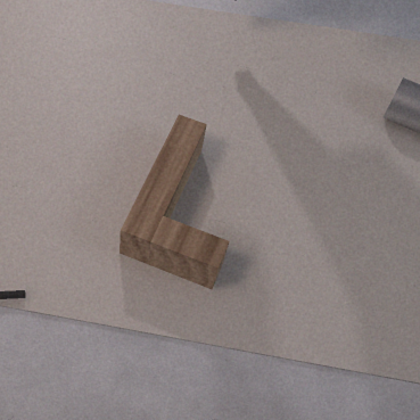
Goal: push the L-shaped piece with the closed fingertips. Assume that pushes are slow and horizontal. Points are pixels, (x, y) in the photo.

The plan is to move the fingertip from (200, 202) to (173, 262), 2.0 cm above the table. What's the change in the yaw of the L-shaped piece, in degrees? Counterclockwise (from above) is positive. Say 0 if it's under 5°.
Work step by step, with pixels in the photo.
In the photo, it goes mostly down.
The center of mass is at (170, 207).
The push's line passes right of the center of mass.
Pushing down, right of the center of mass, turns it clockwise.
Answer: -16
